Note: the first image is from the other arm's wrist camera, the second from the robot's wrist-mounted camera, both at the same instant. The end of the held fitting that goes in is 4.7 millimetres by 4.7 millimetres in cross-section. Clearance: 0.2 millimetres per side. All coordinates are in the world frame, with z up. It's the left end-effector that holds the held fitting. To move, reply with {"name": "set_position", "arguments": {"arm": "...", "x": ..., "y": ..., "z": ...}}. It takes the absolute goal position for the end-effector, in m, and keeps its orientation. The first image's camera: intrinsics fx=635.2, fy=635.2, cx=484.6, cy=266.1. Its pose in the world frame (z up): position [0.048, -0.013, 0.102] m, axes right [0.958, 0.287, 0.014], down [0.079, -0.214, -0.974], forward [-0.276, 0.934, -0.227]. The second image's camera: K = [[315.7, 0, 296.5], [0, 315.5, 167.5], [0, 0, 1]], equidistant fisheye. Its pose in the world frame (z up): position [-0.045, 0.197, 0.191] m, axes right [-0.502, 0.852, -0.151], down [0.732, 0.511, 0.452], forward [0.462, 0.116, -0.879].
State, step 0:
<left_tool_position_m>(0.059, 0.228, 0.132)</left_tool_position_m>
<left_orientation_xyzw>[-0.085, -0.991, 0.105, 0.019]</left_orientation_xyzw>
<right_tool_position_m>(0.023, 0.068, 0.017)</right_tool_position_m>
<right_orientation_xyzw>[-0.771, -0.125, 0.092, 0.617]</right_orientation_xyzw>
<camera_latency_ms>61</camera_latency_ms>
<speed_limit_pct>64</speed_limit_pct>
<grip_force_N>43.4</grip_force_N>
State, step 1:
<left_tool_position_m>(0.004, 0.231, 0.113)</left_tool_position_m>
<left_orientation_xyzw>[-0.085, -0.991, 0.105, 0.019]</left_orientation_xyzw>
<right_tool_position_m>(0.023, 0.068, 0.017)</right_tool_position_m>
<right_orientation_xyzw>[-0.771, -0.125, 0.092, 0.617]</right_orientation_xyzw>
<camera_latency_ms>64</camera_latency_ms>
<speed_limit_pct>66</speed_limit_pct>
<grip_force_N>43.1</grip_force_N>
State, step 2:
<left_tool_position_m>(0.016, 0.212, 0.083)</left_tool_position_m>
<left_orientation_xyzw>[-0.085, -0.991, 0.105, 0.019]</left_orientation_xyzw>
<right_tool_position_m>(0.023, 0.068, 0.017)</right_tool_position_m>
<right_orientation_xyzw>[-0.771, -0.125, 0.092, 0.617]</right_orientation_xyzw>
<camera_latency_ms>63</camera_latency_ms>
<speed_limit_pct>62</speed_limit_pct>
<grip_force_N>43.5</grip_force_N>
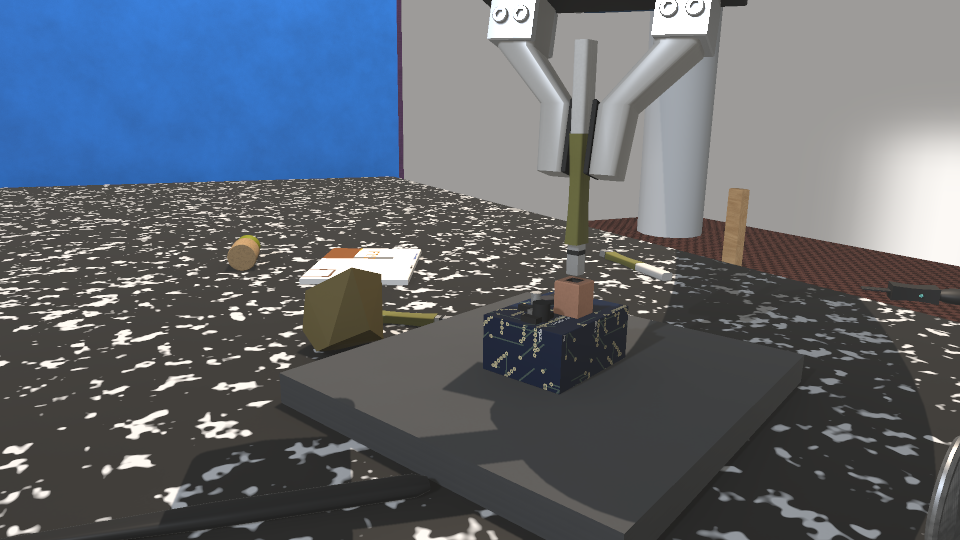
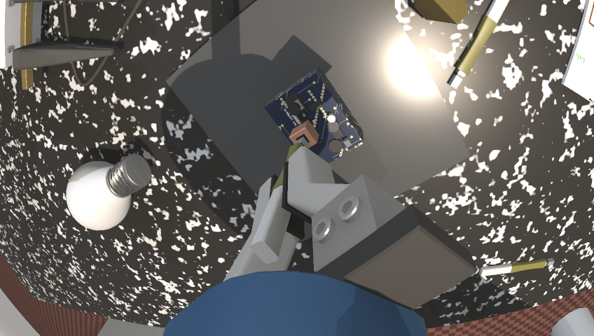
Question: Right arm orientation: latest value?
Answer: [-0.771, -0.125, 0.092, 0.617]
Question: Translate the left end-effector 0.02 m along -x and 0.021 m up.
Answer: {"name": "set_position", "arguments": {"arm": "left", "x": -0.004, "y": 0.212, "z": 0.104}}
